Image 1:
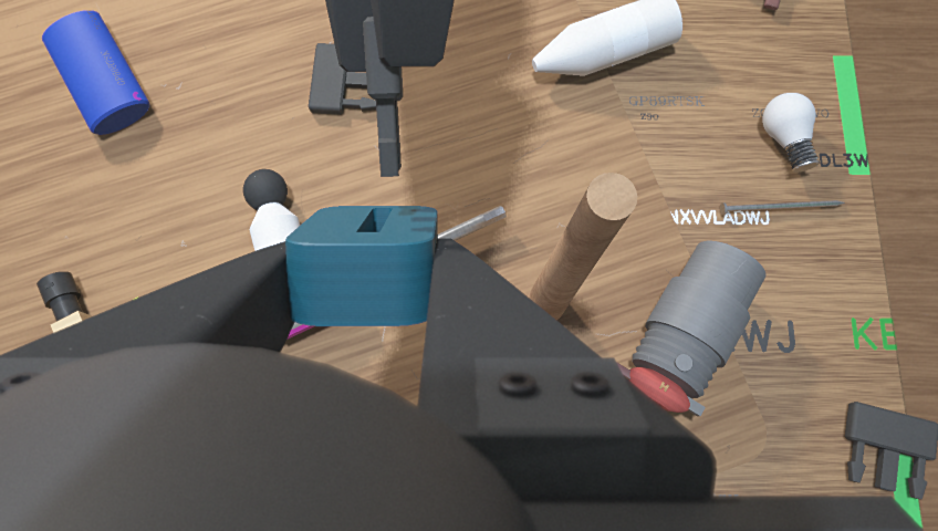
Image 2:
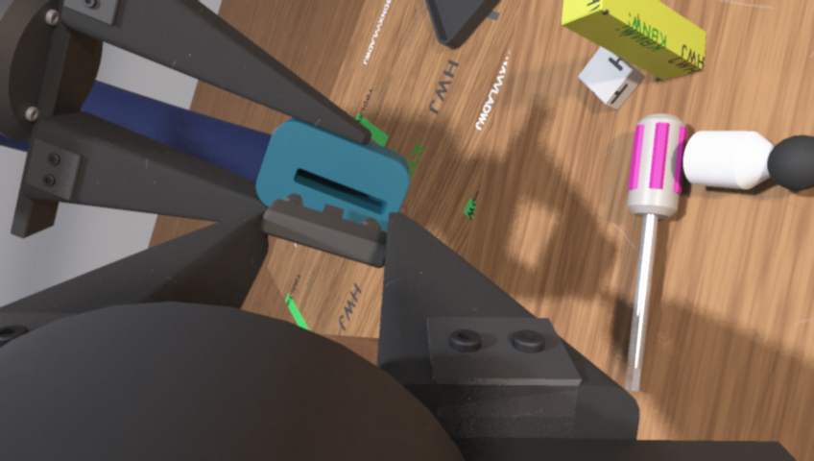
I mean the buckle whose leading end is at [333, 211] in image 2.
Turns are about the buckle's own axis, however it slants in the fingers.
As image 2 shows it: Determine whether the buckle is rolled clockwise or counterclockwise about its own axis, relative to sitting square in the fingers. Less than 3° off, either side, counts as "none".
Clockwise
